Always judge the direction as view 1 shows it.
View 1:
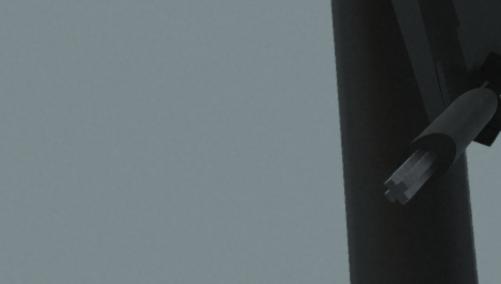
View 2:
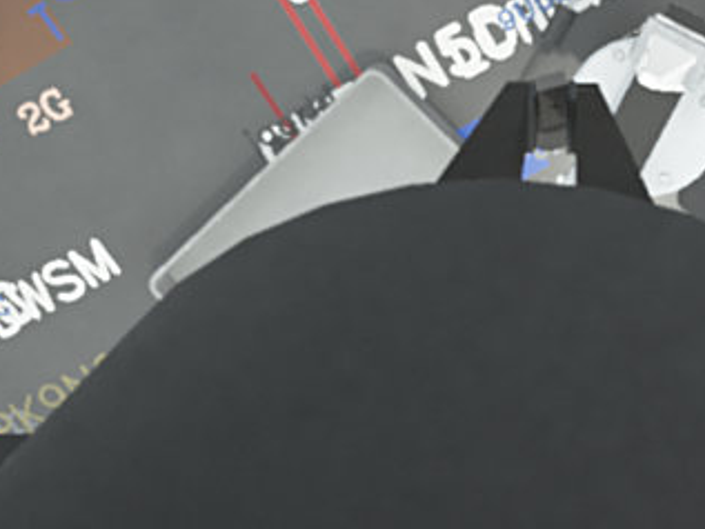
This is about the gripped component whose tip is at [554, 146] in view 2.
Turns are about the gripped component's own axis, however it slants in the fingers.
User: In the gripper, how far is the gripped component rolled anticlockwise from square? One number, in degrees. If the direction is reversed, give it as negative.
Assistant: -17
